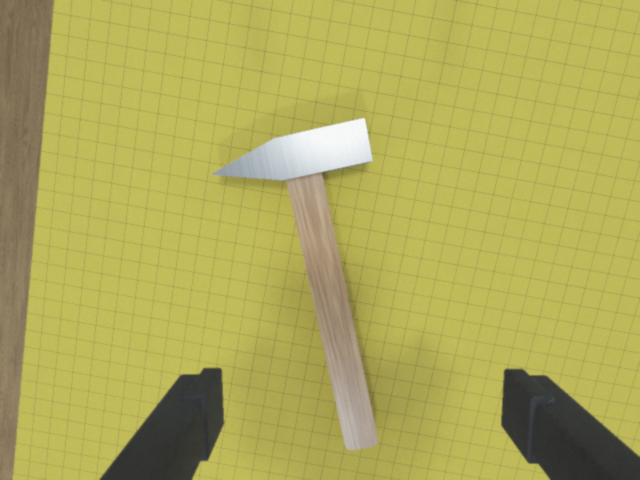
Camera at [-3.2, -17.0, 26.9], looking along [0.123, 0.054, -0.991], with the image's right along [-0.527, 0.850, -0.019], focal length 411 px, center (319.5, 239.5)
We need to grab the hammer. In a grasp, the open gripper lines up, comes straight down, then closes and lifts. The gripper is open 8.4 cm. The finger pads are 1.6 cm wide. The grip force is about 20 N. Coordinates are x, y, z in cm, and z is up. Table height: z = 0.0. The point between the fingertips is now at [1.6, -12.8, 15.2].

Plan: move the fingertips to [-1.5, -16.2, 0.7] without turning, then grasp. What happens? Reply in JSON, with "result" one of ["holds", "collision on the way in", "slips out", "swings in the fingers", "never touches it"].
{"result": "holds"}
